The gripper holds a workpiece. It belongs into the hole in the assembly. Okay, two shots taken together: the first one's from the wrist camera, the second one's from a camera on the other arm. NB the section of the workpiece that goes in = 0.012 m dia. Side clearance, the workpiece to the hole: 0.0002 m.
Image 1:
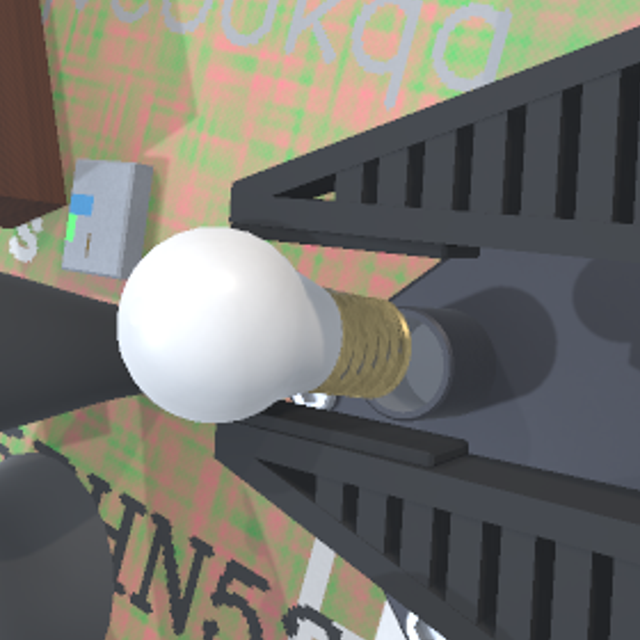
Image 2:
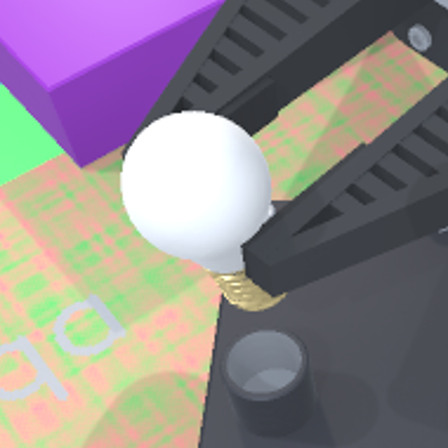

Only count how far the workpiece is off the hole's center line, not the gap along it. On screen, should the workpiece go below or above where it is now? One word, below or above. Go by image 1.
below
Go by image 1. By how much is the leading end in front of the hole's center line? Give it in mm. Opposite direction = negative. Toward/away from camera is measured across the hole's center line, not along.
5
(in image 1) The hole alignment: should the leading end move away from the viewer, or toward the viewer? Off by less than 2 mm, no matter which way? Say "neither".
away
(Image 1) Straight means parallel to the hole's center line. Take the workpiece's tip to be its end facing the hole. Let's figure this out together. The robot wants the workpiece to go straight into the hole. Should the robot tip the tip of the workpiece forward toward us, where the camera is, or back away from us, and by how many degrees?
Back away from us, 11 degrees.
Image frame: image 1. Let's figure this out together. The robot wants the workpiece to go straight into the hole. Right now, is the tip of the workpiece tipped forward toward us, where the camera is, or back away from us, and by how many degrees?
Forward toward us, 11 degrees.
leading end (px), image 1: (375, 348)
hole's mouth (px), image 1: (400, 363)
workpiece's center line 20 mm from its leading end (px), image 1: (249, 329)
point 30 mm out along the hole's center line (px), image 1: (264, 365)
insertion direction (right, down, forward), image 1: [0.62, 0.14, 0.77]
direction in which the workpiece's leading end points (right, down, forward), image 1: [0.75, 0.21, 0.62]
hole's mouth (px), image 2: (264, 361)
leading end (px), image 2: (260, 280)
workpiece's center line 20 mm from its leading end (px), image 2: (211, 207)
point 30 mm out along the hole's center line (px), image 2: (232, 247)
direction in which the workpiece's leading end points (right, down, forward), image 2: [0.18, 0.43, 0.88]
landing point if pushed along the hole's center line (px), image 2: (273, 334)
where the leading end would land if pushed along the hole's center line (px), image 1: (436, 349)
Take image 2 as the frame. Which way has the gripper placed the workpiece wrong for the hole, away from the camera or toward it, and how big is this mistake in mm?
Away from the camera, 5 mm.
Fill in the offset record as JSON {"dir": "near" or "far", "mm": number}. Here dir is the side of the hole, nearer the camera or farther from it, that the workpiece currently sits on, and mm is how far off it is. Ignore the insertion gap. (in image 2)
{"dir": "far", "mm": 5}
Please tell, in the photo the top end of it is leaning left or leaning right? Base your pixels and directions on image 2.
left
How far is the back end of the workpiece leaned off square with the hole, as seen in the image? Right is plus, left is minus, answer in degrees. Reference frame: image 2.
-12°
